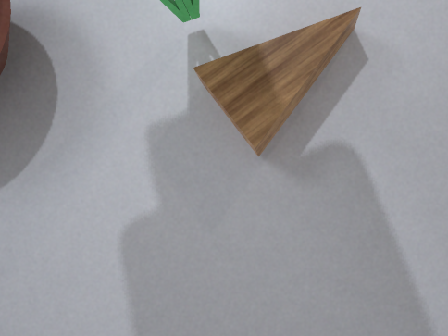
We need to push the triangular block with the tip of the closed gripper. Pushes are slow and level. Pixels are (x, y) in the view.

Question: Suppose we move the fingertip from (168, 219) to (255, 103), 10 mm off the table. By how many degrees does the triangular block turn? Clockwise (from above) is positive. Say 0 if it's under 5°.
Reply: 0
